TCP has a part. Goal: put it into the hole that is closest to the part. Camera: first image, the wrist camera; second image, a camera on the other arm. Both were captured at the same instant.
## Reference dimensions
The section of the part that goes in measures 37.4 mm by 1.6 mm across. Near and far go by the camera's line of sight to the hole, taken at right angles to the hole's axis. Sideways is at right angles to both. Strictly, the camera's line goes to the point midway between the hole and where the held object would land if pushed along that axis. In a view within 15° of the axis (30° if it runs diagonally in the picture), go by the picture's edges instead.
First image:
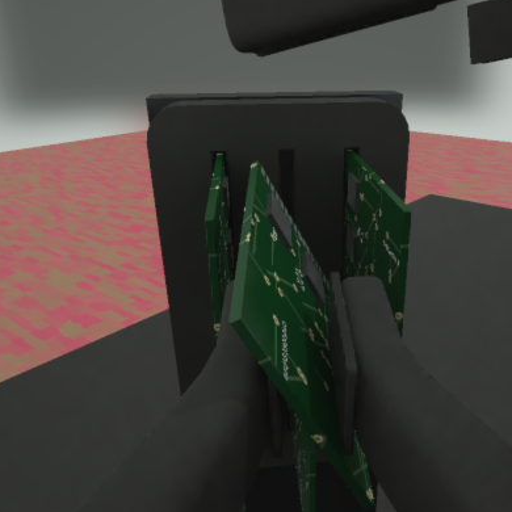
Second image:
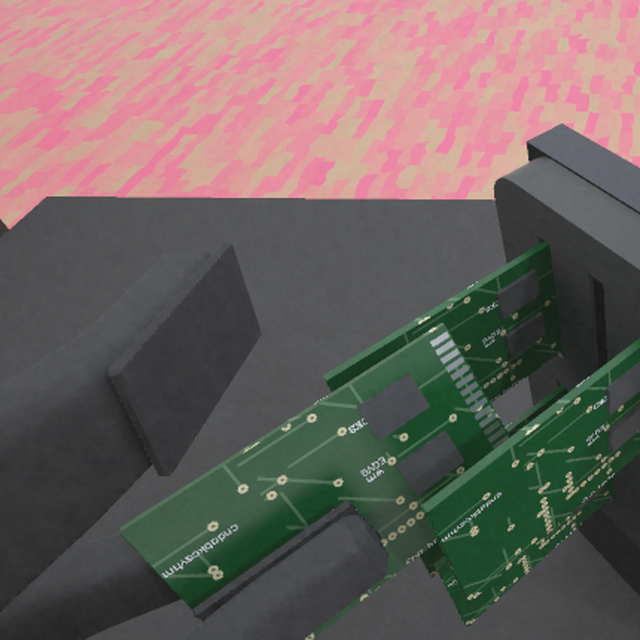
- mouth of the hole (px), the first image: (288, 223)
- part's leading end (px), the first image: (297, 235)
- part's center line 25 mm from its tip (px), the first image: (301, 293)
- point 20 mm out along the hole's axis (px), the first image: (295, 249)
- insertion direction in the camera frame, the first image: [-0.12, -0.43, 0.90]
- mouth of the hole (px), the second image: (599, 342)
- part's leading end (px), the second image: (488, 399)
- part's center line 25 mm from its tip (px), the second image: (374, 480)
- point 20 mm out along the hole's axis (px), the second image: (530, 393)
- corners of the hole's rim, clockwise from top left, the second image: (590, 276), (601, 285), (607, 397), (598, 389)
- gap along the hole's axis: 29.4 mm
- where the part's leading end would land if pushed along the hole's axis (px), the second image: (597, 320)
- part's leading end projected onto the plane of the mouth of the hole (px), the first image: (286, 198)

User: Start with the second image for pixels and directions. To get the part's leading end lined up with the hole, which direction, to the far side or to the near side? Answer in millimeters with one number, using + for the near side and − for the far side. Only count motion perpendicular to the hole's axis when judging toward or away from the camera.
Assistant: -5.7

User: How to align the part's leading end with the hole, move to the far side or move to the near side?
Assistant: far side

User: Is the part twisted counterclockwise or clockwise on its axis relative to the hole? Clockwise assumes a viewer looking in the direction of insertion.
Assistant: counterclockwise

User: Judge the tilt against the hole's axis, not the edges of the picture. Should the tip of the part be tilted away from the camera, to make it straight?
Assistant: Yes

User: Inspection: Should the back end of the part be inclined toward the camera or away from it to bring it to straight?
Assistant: The back end should be inclined 6° toward the camera.

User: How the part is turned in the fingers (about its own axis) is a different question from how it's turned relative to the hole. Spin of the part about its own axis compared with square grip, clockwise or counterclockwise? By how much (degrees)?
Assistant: counterclockwise, 27°

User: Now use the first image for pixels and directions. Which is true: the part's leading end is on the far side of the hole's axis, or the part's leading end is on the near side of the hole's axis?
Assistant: near side

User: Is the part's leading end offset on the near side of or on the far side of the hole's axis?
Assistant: near side

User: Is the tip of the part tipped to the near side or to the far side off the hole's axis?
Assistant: near side
